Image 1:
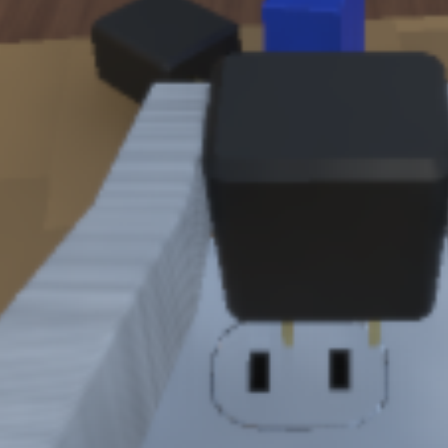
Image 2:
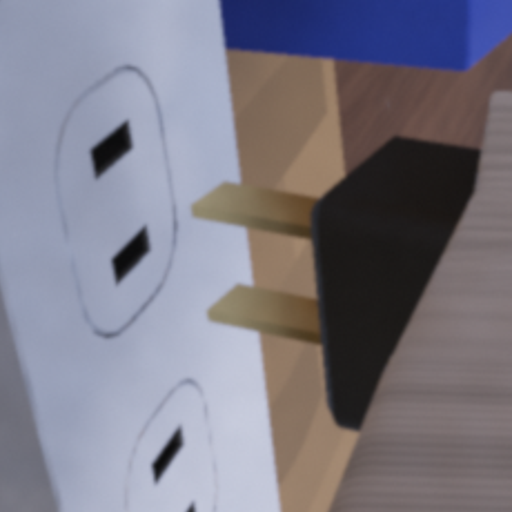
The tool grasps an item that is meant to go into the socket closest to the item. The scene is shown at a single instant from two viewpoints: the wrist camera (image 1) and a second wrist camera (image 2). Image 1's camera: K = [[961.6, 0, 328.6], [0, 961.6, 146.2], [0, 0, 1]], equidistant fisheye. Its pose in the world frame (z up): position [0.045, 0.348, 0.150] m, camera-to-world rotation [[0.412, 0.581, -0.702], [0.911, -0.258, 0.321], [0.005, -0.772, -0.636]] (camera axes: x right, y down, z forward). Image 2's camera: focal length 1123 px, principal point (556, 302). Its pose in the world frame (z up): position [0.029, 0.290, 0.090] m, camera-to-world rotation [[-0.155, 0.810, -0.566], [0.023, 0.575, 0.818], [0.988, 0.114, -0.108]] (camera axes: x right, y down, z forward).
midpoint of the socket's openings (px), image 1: (299, 370)
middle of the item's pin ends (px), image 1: (331, 330)
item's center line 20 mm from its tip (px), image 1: (330, 254)
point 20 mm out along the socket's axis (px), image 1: (297, 285)
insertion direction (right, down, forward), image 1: [-0.01, 0.77, 0.64]
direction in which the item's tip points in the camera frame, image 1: [0.01, 0.66, 0.75]
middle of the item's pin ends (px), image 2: (213, 251)
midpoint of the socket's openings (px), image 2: (122, 203)
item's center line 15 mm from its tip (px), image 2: (337, 275)
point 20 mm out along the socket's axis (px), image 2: (301, 223)
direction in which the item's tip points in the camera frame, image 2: [-0.95, -0.18, 0.25]
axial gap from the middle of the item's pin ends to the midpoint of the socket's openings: 9.5 mm
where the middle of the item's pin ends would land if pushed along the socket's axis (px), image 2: (131, 241)
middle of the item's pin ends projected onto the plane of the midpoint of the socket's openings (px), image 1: (330, 368)
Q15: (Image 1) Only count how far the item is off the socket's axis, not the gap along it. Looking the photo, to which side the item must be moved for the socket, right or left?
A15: Left
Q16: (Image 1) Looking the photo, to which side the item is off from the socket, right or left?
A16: Right
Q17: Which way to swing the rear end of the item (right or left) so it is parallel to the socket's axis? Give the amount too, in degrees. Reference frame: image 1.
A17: right, 1°
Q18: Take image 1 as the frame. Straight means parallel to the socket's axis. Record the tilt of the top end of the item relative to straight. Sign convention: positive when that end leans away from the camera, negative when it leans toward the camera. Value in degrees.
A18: -9°
